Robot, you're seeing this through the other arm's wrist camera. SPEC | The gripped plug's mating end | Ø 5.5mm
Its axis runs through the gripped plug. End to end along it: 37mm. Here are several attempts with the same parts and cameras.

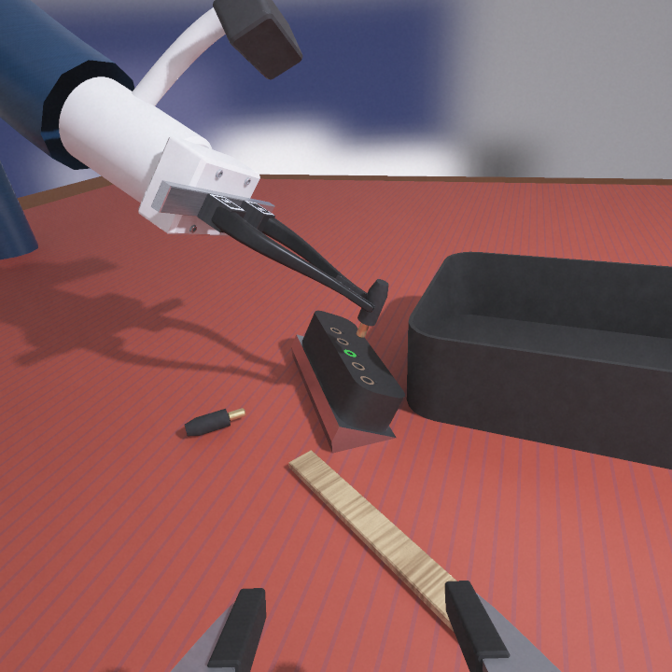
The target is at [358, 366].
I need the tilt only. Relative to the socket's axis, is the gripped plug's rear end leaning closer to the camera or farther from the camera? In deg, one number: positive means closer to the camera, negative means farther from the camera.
11.0
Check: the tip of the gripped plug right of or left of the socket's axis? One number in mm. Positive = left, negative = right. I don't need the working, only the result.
7

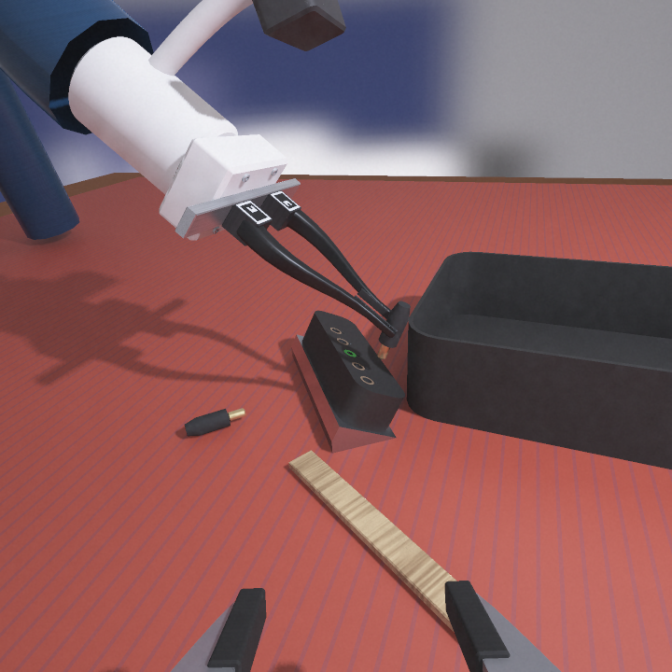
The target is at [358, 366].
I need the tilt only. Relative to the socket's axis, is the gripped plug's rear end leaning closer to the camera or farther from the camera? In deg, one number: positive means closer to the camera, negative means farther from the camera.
10.5
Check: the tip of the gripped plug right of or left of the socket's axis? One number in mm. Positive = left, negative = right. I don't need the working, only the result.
-10

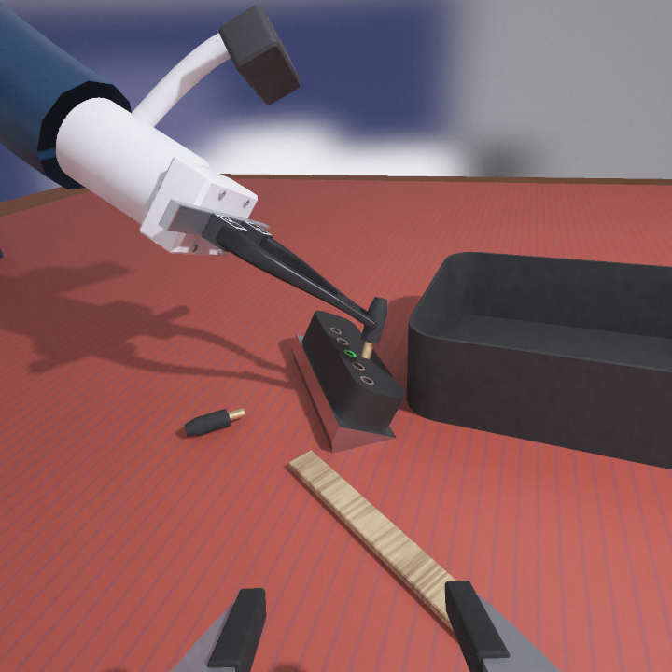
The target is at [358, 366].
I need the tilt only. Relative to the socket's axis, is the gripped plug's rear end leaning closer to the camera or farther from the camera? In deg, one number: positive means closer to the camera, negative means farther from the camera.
-7.3
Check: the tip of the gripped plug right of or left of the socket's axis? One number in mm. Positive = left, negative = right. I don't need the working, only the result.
-2

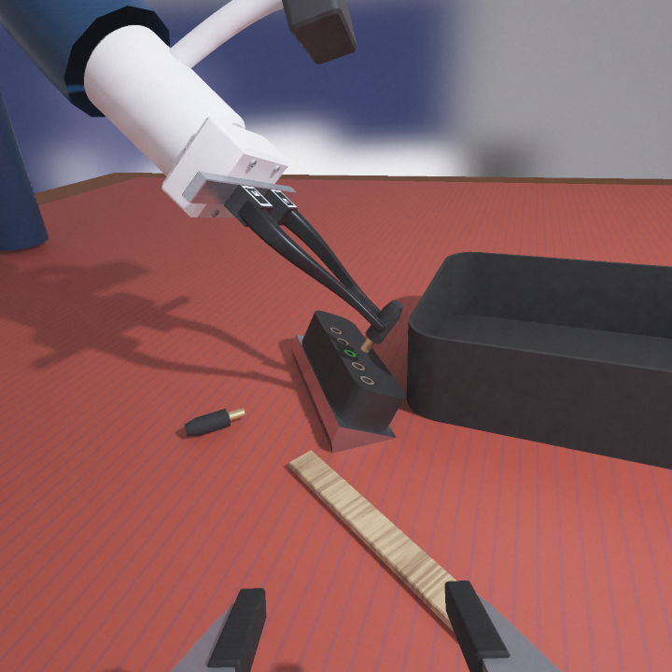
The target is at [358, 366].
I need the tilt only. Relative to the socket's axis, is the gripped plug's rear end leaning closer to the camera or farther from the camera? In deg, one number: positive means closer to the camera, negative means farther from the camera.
9.0
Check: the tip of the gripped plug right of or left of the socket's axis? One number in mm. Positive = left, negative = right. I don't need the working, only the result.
1

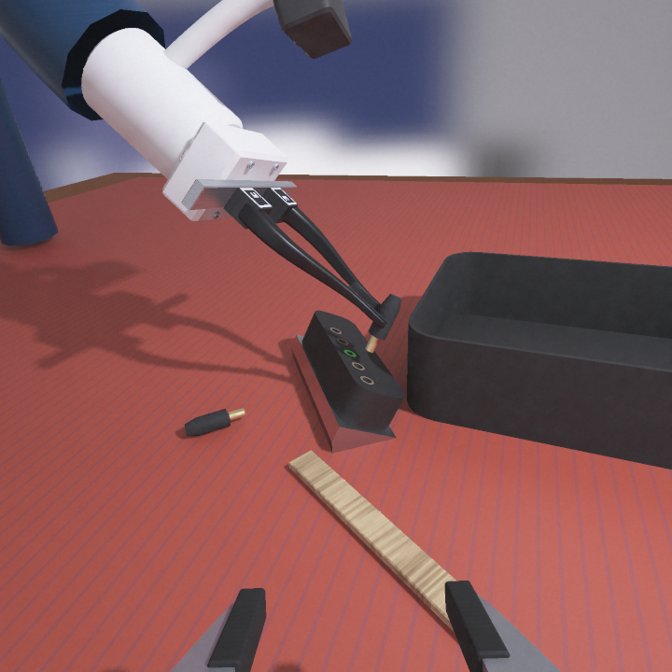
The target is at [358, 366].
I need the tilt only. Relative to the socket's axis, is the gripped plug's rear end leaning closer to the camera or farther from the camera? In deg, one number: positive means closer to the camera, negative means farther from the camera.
-4.0
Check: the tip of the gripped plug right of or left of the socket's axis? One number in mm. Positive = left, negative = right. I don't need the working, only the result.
-2

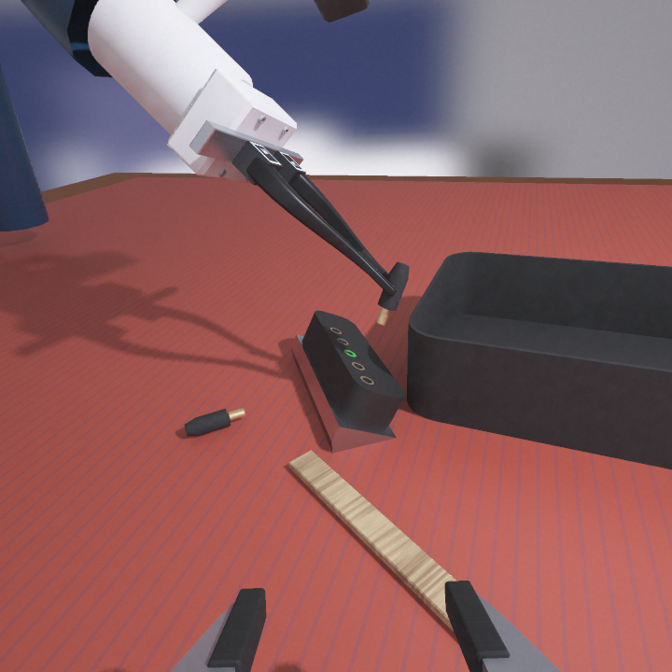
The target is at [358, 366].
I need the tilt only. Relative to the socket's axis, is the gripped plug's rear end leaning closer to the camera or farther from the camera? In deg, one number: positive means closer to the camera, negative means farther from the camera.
-0.6
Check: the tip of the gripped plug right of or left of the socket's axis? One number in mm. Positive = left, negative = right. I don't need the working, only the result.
-1
